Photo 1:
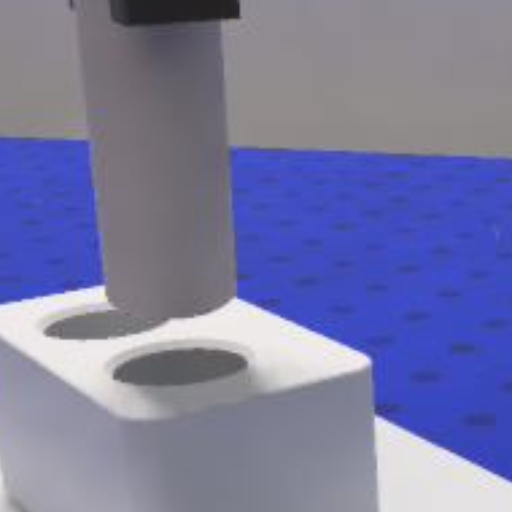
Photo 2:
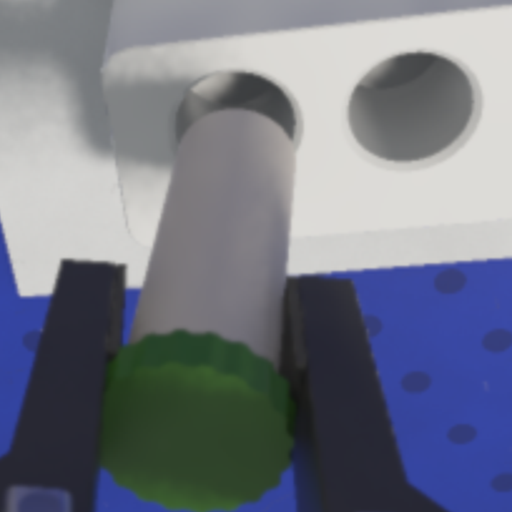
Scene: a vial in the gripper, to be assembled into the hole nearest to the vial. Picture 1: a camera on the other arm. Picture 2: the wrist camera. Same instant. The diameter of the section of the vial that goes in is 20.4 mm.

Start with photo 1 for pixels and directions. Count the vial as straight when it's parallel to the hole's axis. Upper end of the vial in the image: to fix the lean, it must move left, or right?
left
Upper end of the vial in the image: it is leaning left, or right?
right
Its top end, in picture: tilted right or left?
right
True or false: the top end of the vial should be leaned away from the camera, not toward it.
True
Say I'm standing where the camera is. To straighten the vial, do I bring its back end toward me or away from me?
Away
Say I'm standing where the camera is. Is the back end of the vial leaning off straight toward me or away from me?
Toward
